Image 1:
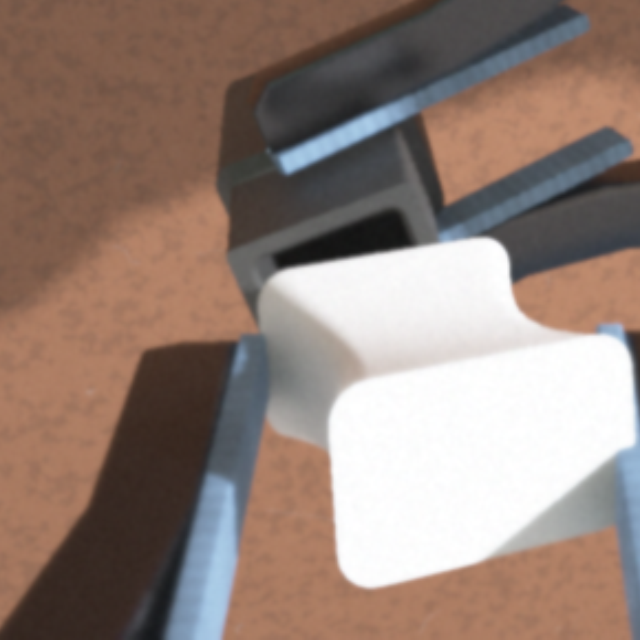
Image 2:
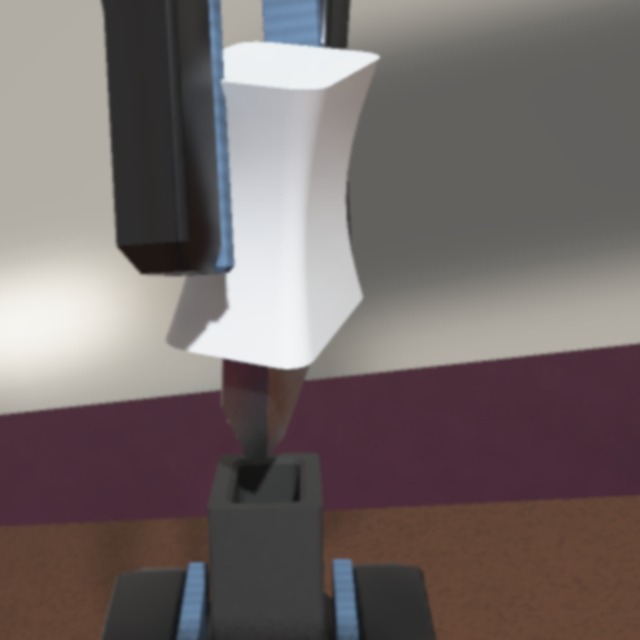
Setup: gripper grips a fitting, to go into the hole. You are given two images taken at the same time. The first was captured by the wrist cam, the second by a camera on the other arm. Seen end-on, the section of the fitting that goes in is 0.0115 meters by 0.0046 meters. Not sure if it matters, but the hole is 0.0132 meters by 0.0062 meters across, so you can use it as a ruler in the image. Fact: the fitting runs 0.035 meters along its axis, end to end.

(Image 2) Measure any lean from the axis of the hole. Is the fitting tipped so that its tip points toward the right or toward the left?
Its tip points toward the left.
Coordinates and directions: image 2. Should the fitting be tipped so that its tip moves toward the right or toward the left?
Its tip should move toward the right.
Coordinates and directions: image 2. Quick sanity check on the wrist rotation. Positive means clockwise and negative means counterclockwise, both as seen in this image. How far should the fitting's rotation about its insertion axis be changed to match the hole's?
-19°
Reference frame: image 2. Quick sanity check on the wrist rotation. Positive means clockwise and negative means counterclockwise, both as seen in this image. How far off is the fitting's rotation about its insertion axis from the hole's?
19°
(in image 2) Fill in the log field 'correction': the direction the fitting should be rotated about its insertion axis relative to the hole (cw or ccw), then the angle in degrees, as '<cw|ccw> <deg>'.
ccw 19
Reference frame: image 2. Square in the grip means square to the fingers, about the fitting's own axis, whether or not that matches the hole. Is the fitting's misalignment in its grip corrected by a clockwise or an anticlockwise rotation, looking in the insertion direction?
Clockwise
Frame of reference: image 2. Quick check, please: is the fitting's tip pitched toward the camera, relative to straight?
No
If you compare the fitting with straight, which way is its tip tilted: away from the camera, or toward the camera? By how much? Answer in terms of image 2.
Away from the camera, 14 degrees
